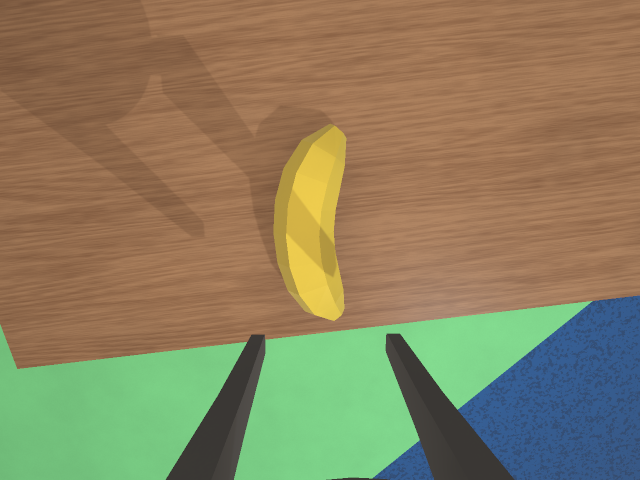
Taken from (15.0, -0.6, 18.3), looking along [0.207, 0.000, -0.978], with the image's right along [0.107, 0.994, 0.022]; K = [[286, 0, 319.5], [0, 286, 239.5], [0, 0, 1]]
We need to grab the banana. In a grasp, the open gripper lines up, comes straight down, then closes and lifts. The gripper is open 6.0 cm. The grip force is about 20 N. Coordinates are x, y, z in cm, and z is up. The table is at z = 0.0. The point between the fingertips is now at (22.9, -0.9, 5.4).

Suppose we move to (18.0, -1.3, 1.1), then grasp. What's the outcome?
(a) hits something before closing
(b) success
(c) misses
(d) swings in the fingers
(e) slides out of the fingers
b
